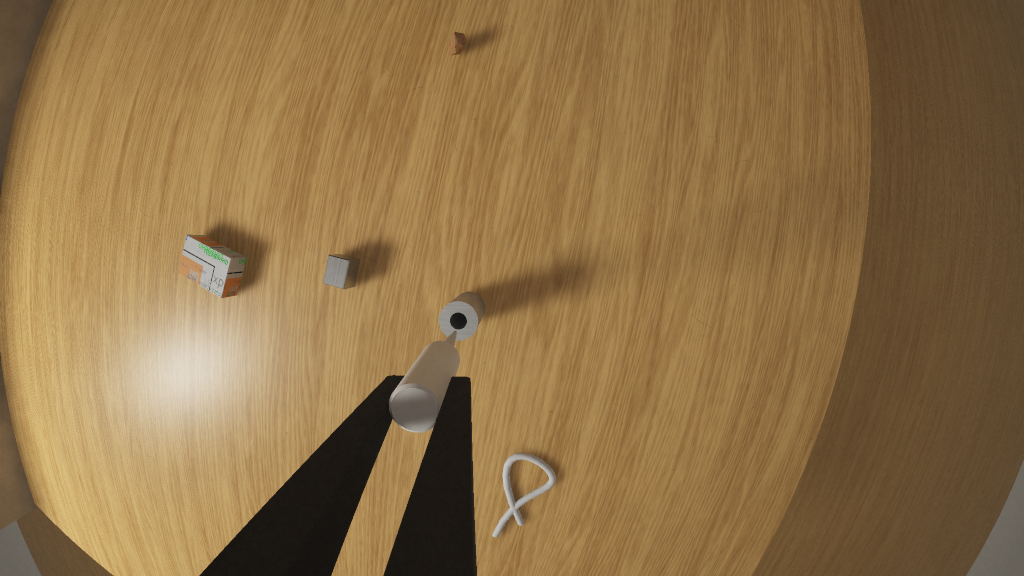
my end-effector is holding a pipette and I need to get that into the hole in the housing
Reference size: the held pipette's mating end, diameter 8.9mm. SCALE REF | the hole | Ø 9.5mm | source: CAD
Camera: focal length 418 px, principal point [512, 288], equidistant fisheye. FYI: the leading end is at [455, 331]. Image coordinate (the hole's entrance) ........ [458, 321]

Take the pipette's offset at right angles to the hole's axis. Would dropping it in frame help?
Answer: No
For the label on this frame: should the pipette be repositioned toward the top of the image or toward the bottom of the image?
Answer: Top
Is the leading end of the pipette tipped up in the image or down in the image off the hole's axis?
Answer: Up
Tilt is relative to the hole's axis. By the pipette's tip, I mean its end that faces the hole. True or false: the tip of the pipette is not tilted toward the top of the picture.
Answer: False
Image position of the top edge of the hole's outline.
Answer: [458, 312]
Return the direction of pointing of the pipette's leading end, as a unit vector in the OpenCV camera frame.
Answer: [-0.01, -0.12, 0.99]
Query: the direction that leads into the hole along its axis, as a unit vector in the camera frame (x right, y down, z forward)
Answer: [0.01, -0.09, 1.00]
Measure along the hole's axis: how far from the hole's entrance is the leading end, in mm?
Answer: Unclear when looking along the axis: roughly 0 to 16 mm. A side view would settle it.
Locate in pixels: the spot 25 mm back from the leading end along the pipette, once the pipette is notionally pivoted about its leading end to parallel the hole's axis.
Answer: [447, 342]
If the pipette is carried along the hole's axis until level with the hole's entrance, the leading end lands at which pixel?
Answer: [458, 328]
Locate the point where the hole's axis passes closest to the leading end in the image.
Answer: [455, 324]
